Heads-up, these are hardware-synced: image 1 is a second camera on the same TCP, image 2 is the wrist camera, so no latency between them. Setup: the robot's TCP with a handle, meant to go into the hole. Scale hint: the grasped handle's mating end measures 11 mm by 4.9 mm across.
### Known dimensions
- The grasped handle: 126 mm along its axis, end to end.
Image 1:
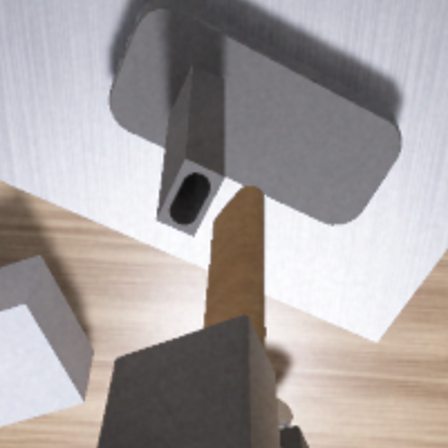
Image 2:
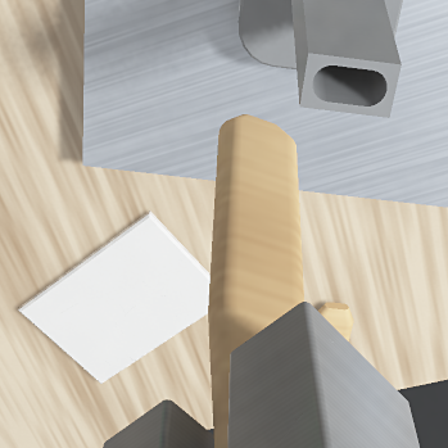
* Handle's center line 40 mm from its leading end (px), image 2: (257, 299)
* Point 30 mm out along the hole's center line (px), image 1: (185, 276)
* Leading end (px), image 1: (239, 201)
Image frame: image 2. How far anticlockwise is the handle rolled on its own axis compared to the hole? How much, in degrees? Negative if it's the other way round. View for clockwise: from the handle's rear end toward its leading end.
-13.2
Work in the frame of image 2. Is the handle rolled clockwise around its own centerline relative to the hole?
Yes
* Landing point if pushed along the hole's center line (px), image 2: (257, 55)
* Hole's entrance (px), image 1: (189, 199)
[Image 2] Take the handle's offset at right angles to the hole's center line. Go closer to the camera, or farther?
Farther.
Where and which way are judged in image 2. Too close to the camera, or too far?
Too close.
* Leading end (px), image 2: (257, 128)
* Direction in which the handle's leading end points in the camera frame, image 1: [0.03, -0.67, 0.74]
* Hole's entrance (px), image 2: (349, 86)
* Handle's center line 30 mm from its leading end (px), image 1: (234, 294)
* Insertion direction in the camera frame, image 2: [0.00, -0.68, 0.73]
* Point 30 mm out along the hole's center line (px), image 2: (364, 174)
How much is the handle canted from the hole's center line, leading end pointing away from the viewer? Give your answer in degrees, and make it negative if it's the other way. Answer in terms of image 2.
-2.1
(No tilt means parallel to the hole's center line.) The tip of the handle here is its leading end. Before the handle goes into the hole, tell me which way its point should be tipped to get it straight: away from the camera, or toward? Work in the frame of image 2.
Away
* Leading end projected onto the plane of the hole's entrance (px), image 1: (237, 139)
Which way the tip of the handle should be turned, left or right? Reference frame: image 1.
It should be turned to the left.
